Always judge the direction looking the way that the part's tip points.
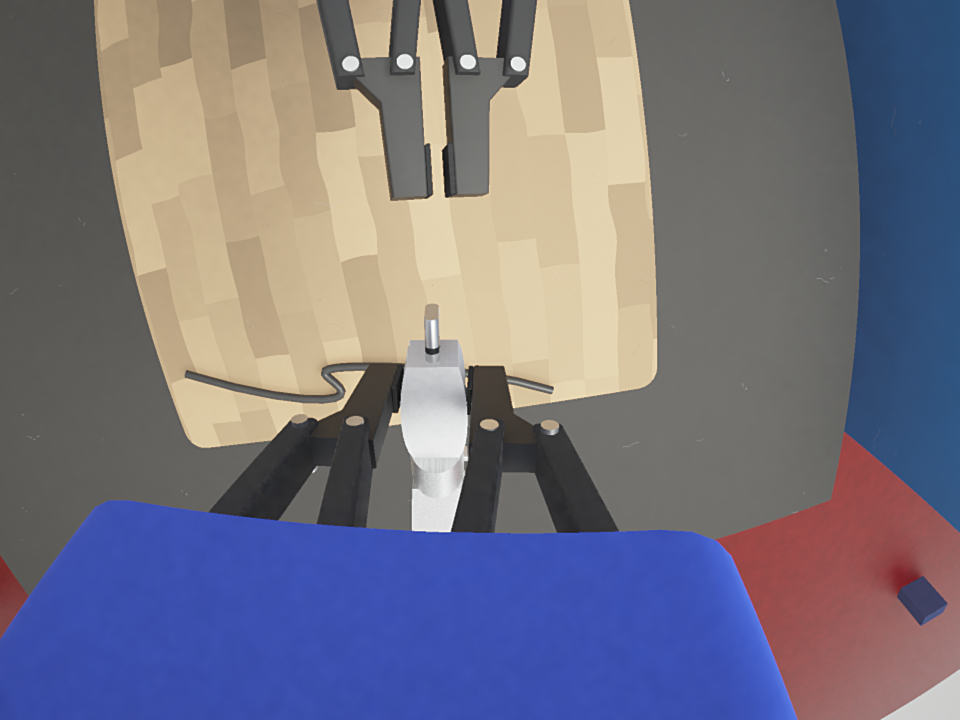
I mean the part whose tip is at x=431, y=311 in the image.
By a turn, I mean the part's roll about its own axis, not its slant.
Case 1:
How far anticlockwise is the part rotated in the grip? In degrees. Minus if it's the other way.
-4
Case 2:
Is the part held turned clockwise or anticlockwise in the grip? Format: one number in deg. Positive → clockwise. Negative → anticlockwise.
4
